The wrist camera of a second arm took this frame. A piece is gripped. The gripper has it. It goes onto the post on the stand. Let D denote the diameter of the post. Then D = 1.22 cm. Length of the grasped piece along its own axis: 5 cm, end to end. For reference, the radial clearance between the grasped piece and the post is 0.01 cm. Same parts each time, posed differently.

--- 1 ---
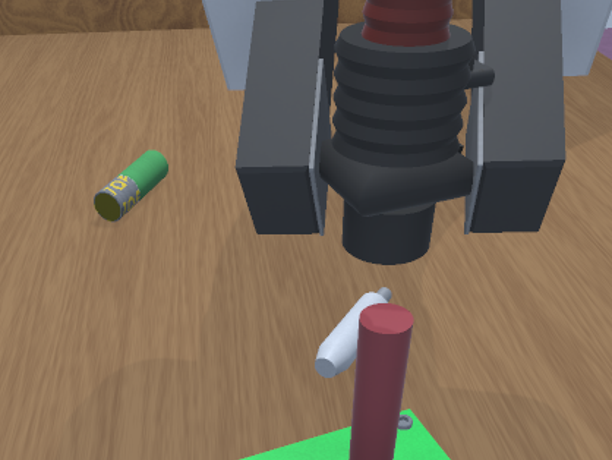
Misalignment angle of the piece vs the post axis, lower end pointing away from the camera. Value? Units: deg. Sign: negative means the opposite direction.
0

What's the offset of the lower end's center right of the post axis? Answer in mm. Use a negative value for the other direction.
-1.8

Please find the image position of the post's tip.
(386, 318)

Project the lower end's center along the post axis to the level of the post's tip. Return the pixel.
(378, 317)

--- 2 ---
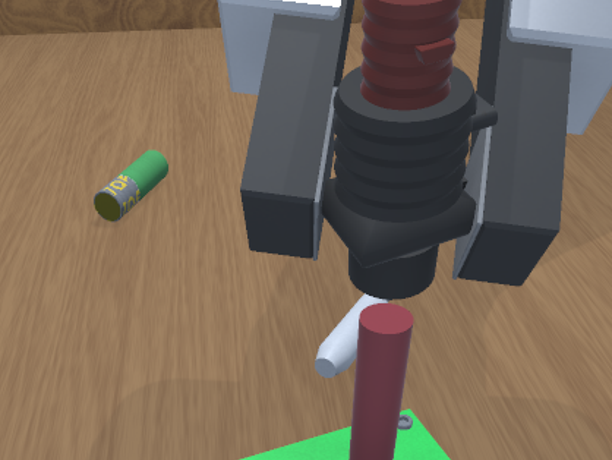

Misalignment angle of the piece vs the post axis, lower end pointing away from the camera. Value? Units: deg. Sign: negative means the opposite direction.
+9

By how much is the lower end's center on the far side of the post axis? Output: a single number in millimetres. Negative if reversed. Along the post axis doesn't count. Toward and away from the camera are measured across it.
-2.5

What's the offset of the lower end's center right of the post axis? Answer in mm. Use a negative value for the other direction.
0.0

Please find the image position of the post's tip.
(386, 318)

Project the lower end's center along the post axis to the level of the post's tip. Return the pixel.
(385, 324)

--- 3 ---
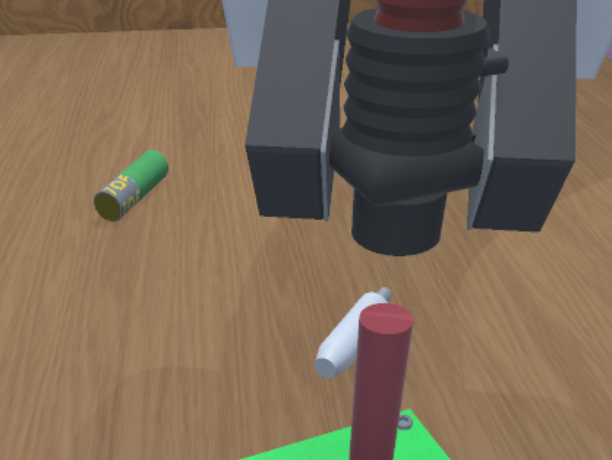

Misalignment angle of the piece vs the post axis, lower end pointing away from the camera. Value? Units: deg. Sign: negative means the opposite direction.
0

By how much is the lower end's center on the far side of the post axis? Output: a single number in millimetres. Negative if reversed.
0.0

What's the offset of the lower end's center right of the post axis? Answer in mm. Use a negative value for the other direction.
0.0

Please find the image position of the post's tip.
(386, 318)

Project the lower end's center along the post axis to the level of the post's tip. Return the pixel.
(386, 318)

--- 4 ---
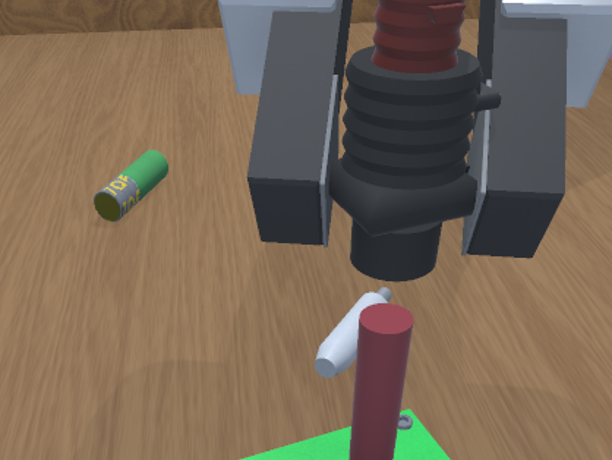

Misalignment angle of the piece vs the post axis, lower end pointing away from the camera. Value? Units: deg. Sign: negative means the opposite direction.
0

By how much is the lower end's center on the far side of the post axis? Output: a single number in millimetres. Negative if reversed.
+0.1

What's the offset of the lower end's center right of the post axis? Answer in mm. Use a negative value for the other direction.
0.0

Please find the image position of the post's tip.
(386, 318)

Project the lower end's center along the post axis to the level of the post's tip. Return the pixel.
(386, 317)

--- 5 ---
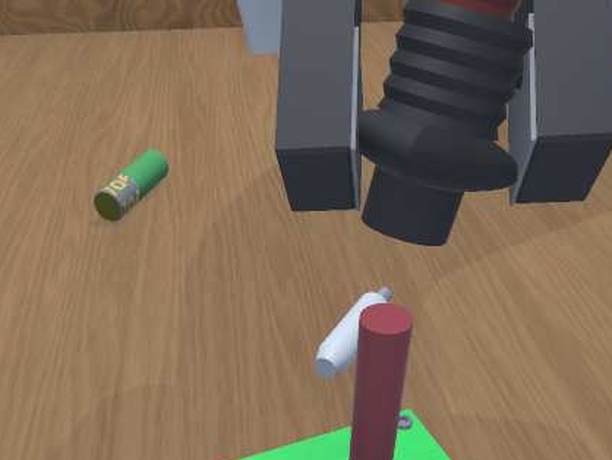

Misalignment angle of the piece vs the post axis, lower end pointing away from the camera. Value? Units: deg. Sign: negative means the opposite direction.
-14

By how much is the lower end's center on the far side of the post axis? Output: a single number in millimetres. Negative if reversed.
-0.2

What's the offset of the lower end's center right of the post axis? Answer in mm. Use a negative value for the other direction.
+1.5

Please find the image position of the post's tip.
(386, 318)

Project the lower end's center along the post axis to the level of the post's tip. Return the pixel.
(392, 319)

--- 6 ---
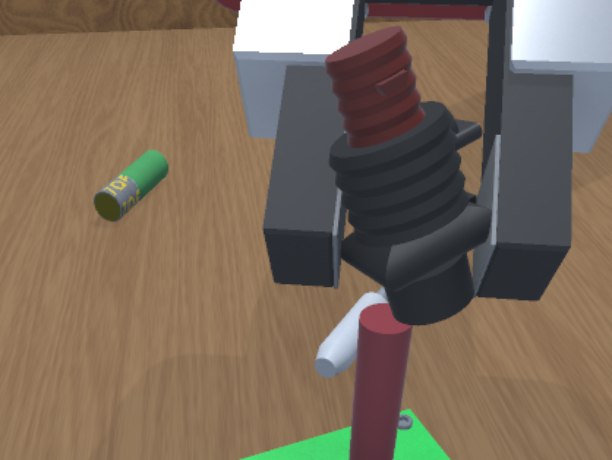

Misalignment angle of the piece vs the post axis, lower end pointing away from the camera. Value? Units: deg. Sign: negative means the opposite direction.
-1

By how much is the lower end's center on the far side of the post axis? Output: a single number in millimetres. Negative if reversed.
-0.8

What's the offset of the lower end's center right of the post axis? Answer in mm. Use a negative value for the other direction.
+9.6

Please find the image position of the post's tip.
(386, 318)

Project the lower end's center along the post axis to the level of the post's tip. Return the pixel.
(429, 324)

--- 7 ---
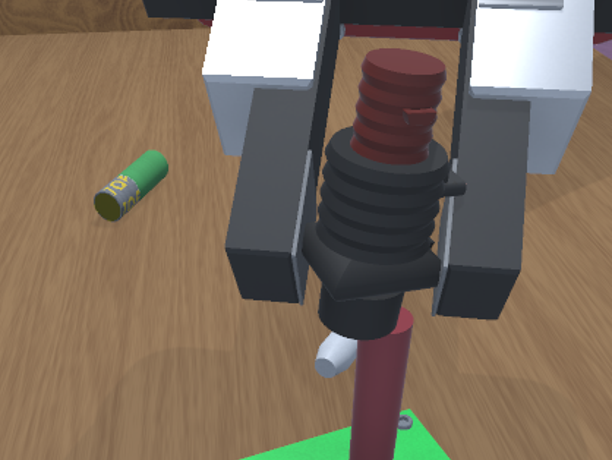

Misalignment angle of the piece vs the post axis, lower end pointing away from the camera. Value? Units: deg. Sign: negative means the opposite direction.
0

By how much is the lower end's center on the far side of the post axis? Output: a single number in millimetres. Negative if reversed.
-1.7

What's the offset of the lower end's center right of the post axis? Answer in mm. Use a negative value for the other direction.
-6.5

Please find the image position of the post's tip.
(386, 318)

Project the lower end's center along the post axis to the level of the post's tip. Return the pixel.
(357, 320)
